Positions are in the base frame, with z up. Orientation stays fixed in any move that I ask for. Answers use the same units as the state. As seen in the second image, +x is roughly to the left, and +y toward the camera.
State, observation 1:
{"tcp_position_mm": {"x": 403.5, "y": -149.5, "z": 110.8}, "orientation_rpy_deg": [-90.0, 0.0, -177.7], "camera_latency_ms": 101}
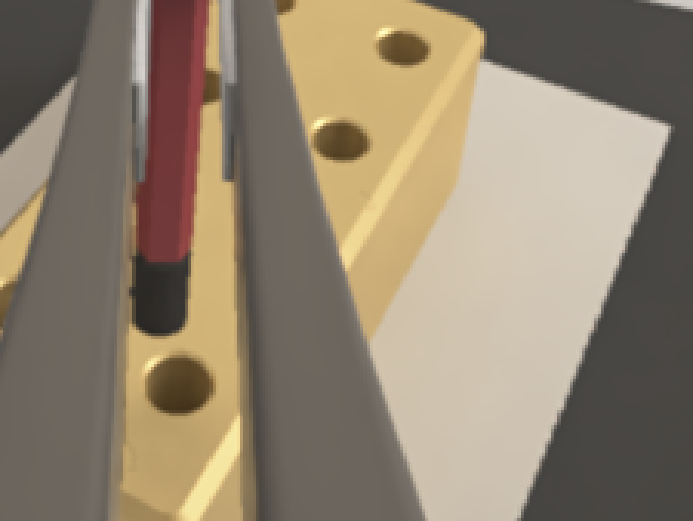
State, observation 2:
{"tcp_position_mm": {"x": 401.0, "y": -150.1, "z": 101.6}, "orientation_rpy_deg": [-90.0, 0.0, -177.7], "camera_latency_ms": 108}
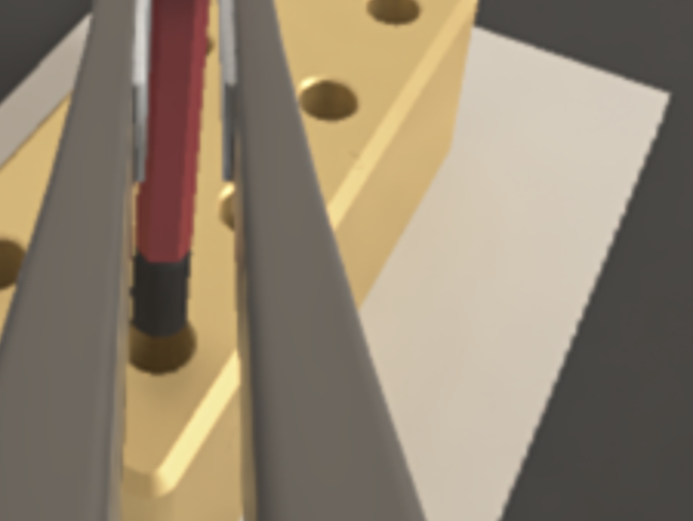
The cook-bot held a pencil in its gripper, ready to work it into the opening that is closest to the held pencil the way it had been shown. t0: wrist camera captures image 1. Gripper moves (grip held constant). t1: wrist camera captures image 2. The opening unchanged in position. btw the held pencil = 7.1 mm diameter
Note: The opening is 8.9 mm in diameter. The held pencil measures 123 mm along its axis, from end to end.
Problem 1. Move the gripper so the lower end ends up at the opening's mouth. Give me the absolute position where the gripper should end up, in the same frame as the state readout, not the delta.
{"x": 401.0, "y": -148.7, "z": 99.8}

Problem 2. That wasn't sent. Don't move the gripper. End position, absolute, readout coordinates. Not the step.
{"x": 401.0, "y": -150.1, "z": 101.6}

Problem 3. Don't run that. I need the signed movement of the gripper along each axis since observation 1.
{"x": -2.5, "y": -0.6, "z": -9.2}
